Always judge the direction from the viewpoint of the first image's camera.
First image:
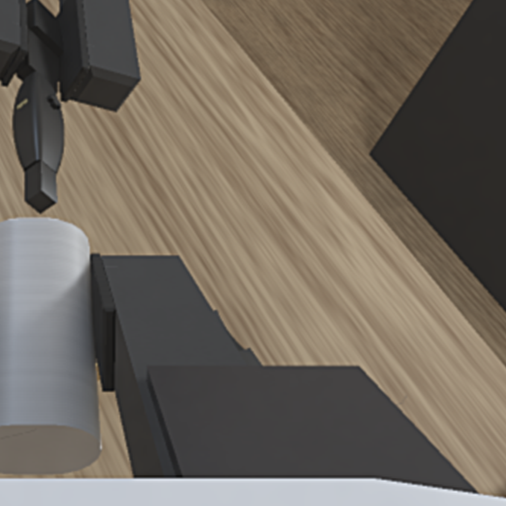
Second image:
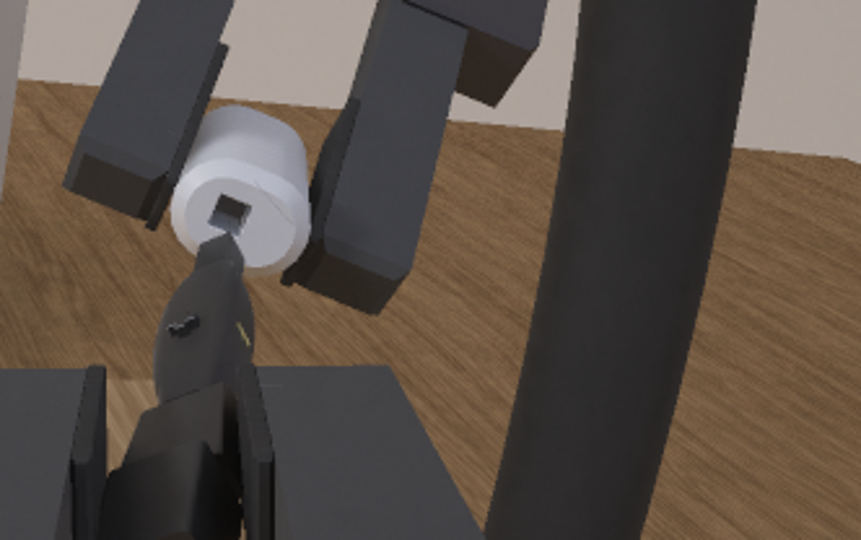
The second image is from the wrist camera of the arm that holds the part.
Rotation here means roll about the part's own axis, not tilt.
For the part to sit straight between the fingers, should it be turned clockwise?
no
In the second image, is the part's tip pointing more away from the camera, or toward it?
away
